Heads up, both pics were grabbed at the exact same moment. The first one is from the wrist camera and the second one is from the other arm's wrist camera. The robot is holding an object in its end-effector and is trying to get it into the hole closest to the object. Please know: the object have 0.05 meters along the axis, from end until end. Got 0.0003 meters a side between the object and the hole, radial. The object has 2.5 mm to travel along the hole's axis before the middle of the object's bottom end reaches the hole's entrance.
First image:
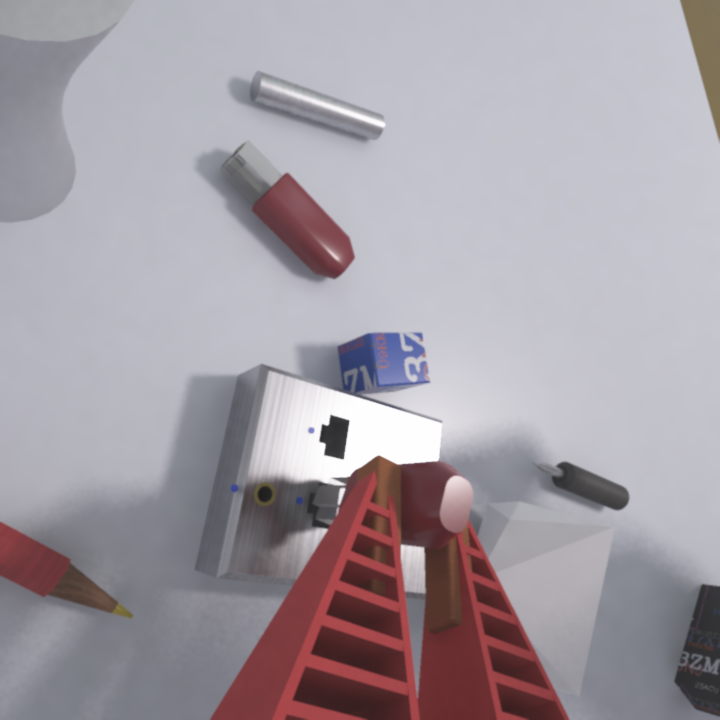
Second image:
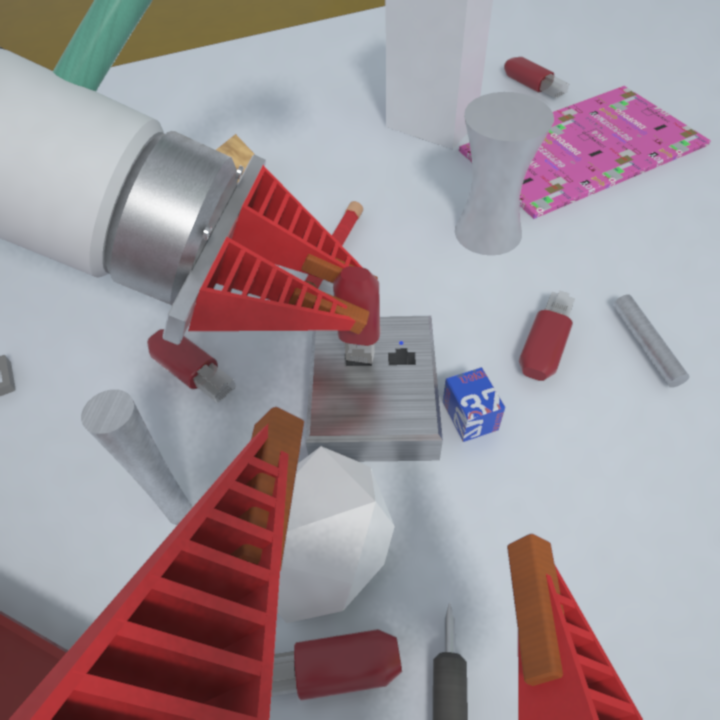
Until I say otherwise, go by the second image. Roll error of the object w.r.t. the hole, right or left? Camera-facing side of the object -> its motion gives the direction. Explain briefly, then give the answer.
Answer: Across its tip, its midline runs from (347, 354) to (373, 357)
Matched to the hole, that would run from (347, 356) to (373, 355)
So it's rolled about 11° left
Answer: Left
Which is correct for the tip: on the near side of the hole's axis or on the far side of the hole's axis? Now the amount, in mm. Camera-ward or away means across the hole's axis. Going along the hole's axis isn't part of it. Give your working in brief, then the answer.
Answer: The second image: tip at (360, 356), hole at (358, 359)
The first image: tip at (331, 502), hole at (326, 505)
Let g be the gap along the axis, d the offset away from the second image's camera, and s the offset to the right in the second image
s ≈ 1.0 mm
In the second image it looks 1.4 mm out along the axis: 0.59 g + 0.8 d = 1.4
In the first image it looks 1.4 mm out along the axis: 0.5 g - 0.87 d + 0.07 s = 1.4
Solving: g = 2.5 mm, d = -0.1 mm
Answer: 0.1 mm to the near side
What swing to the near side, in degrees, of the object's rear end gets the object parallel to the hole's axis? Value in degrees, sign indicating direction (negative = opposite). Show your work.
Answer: If it were straight, the object would be seen about 37° from end-on
It's seen about 38° from end-on
Its rear end leans 38 - 37 = 1° to the far side, so its tip points to the near side
Answer: 1
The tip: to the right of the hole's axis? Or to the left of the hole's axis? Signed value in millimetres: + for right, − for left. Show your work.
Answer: Tip at (360, 356), hole at (358, 359)
Gap along the axis ≈ 2.5 mm
Pushed straight in, it lands at (360, 359)
Its miss has a component of 2.4 px right
Scale that way ≈ 2.26 px/mm
Offset = 2.4 / 2.26 = 1.1 mm
Answer: 1.1
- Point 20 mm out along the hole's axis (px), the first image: (366, 507)
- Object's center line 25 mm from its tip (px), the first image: (384, 502)
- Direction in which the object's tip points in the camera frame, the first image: [-0.53, 0.20, 0.82]
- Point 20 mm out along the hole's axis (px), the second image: (356, 330)
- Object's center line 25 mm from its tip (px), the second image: (358, 318)
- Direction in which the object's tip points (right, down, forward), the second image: [0.04, 0.61, 0.79]
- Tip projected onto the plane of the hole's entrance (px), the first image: (327, 501)
